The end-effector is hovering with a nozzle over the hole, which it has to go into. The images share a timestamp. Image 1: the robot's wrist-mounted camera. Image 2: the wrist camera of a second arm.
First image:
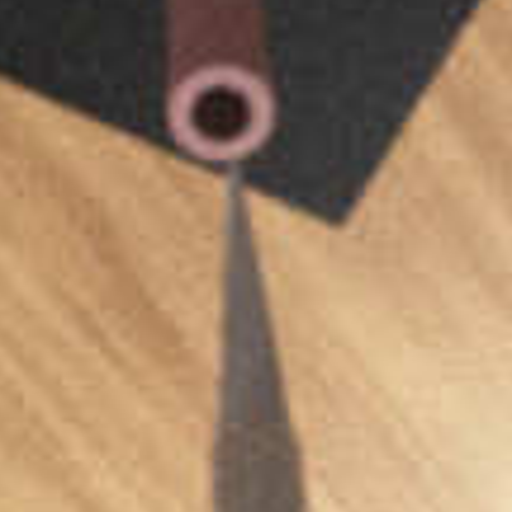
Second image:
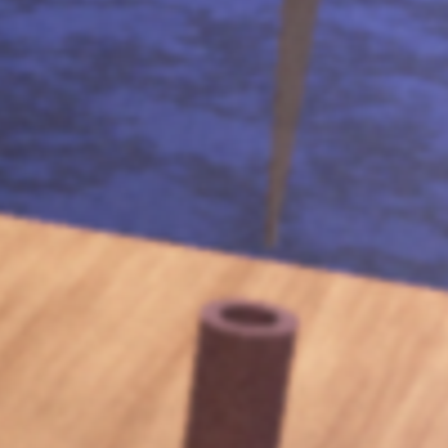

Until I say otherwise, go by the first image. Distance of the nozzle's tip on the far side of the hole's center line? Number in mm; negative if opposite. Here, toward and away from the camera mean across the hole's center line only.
2.7
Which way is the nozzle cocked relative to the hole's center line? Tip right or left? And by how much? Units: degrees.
0°
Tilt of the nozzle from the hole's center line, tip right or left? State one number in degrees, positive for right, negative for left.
0
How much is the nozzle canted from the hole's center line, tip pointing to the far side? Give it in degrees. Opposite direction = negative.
1
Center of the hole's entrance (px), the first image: (221, 114)
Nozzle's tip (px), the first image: (234, 168)
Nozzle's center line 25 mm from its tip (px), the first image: (243, 291)
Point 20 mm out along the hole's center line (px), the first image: (226, 206)
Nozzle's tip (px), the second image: (269, 247)
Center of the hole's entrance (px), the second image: (249, 316)
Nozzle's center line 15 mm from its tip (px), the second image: (286, 109)
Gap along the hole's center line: 6.9 mm
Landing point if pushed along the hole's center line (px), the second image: (260, 308)
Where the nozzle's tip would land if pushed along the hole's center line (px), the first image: (232, 138)
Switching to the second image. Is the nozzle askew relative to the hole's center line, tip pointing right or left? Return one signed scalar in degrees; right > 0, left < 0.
1
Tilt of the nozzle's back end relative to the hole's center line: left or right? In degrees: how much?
1° left
